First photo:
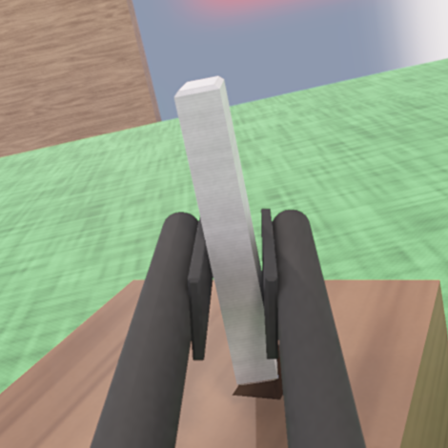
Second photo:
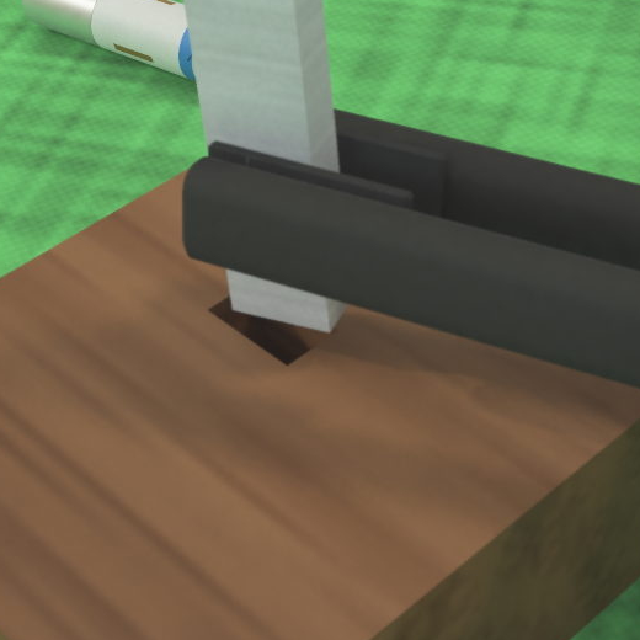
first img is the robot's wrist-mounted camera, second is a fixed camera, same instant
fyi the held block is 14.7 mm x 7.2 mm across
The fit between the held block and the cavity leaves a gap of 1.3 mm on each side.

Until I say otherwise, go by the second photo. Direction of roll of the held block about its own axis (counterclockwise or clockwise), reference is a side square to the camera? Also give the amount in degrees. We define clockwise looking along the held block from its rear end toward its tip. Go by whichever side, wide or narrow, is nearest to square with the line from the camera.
clockwise, 30°
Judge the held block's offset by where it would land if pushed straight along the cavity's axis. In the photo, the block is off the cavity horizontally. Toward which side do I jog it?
The left side
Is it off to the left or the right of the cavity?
right
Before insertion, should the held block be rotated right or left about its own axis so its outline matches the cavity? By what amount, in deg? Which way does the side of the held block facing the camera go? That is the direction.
left, 23°
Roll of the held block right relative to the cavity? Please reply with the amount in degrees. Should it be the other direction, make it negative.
+23
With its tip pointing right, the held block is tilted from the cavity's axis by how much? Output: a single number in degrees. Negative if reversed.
0
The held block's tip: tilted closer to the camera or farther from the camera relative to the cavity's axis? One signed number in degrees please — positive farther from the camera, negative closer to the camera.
-1
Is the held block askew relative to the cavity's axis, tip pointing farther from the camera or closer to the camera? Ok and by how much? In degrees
closer, 1°
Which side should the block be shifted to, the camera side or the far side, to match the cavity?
The far side, 4 mm.
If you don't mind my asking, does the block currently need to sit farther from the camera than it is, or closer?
farther
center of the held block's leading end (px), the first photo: [257, 362]
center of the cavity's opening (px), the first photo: [272, 369]
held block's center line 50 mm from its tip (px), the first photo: [203, 99]
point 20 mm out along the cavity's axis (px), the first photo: [251, 276]
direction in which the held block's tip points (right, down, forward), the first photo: [0.19, 0.96, 0.22]
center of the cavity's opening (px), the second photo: [272, 320]
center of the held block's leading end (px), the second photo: [292, 309]
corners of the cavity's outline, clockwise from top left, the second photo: [207, 310], [258, 277], [339, 330], [287, 366]
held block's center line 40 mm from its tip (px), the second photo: [260, 56]
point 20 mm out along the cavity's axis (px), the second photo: [257, 207]
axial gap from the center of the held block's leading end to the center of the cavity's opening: 5 mm
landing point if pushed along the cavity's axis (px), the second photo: [295, 335]
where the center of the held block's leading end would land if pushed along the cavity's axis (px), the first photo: [263, 385]
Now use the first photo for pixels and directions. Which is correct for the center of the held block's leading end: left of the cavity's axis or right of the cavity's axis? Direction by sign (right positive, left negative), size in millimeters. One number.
-2
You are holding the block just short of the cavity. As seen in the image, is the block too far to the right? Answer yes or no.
No
